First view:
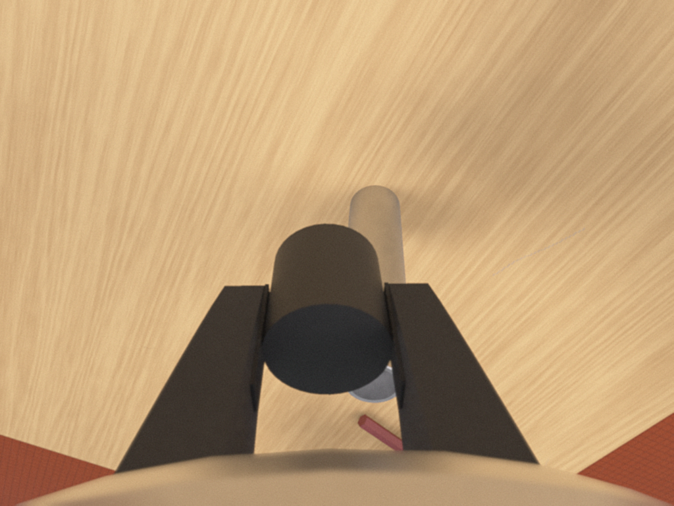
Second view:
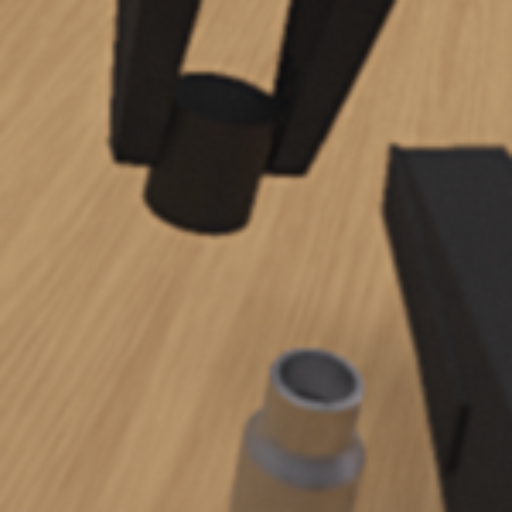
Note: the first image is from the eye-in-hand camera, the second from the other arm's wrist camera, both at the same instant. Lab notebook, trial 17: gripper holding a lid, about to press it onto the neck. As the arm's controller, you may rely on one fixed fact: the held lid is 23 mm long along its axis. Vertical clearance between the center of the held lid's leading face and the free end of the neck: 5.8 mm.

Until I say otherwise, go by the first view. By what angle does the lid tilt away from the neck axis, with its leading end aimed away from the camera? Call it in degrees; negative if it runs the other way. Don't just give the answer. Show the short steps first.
Leading end at [326, 267]
20 mm back along its center line: [327, 340]
If it were straight, that would be at [316, 340]
The difference has a component of 0.5 px closer to the camera
At about 4.3 px/mm, that's 0.5 / 4.3 = 0.1 mm
Its rear end leans asin(0.1 / 20) = 0° that way
Final answer: 0
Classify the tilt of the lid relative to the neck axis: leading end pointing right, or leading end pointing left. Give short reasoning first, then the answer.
Leading end at [326, 267]
20 mm back along its center line: [327, 340]
If it were straight, that would be at [316, 340]
The difference has a component of 11.3 px right
At about 6.05 px/mm, that's 11.3 / 6.05 = 1.9 mm
Its rear end leans asin(1.9 / 20) = 5° that way, so its leading end points left
Final answer: Left
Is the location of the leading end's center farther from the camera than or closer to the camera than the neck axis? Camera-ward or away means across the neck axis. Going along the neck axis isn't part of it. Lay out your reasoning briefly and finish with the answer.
The first view: leading end at [326, 267], neck at [373, 384]
The second view: leading end at [196, 205], neck at [317, 377]
Let g be the gap along the axis, d the offset away from the first view's camera, and s the offset to the right in the first view
s ≈ -12.0 mm
In the first view it looks -22.3 mm out along the axis: 0.77 g + 0.63 d + 0.04 s = -22.3
In the second view it looks 25.1 mm out along the axis: 0.78 g - 0.57 d + 0.25 s = 25.1
Solving: g = 5.7 mm, d = -41.6 mm
Final answer: Closer
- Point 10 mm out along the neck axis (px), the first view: [373, 417]
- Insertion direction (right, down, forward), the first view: [0.07, -0.58, 0.81]
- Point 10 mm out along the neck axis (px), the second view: [327, 327]
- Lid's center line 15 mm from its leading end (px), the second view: [214, 135]
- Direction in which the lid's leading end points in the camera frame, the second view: [-0.20, 0.89, 0.41]
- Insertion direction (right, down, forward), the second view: [-0.11, 0.89, 0.43]
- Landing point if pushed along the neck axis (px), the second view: [193, 232]
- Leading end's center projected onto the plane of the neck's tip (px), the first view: [328, 250]
